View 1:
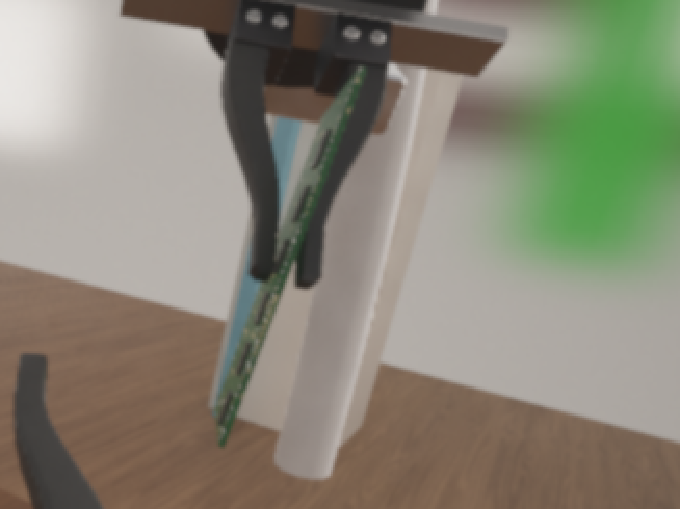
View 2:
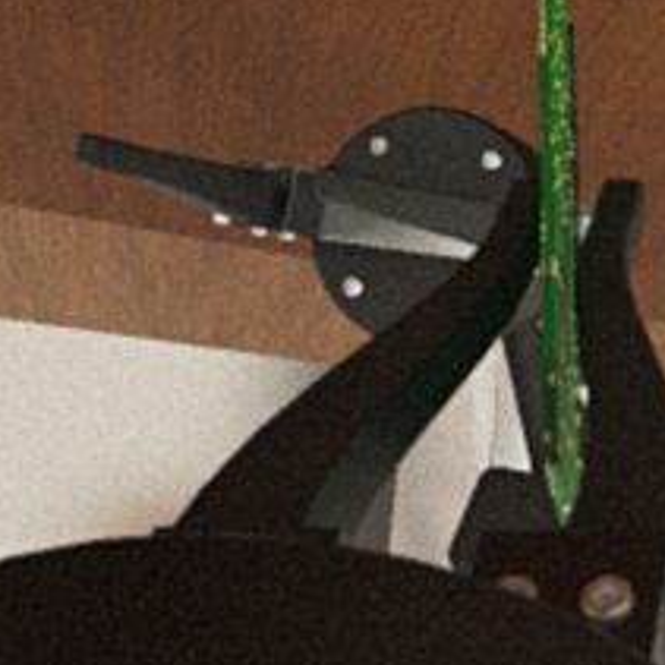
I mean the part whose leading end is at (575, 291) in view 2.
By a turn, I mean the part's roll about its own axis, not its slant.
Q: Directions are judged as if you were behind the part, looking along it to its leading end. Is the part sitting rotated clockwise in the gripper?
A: no
